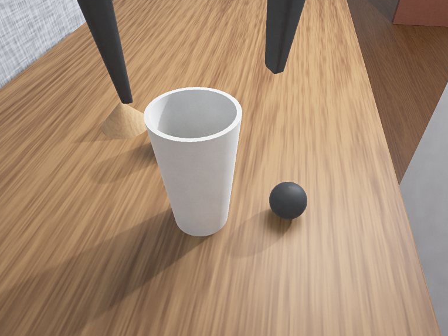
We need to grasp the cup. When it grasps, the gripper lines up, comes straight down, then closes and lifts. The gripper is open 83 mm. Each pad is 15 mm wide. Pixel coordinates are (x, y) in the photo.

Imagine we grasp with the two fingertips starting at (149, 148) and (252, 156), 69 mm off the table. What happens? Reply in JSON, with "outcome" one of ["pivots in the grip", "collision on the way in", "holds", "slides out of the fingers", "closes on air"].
{"outcome": "holds"}
